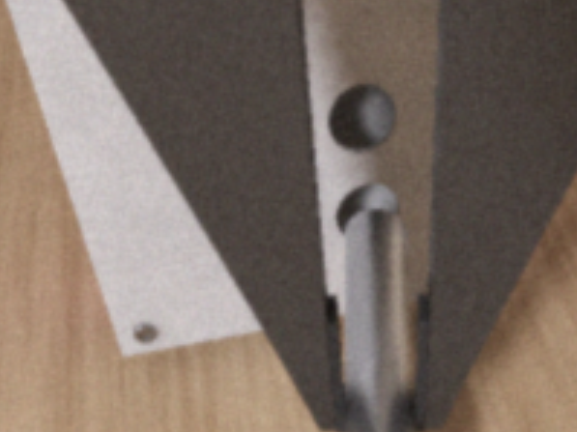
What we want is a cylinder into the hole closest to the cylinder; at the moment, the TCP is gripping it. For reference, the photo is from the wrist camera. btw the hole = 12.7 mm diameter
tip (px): [376, 233]
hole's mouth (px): [367, 214]
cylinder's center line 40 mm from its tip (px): [380, 401]
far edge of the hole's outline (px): [378, 238]
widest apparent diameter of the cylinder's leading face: 62 px
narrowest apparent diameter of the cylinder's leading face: 48 px
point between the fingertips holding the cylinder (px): [380, 419]
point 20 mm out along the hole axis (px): [395, 276]
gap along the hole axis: 6.6 mm
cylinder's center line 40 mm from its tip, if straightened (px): [439, 373]
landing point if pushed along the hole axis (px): [367, 214]
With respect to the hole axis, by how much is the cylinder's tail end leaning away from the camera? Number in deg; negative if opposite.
2
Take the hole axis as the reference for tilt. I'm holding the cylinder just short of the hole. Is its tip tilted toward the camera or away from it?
Toward the camera.
